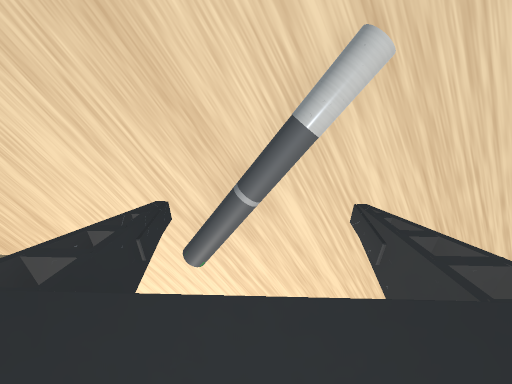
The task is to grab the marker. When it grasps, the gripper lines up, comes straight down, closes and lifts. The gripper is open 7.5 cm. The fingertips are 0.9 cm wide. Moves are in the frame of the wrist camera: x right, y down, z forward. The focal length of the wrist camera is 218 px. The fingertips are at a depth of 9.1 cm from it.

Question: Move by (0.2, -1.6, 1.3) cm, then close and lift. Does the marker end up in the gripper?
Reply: No

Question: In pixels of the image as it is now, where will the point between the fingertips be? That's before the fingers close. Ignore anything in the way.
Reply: (264, 176)

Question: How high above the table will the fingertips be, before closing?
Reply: 1.4 cm

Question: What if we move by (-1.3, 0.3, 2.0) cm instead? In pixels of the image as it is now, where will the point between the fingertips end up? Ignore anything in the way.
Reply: (234, 213)

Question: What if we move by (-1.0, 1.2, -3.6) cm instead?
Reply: (222, 272)
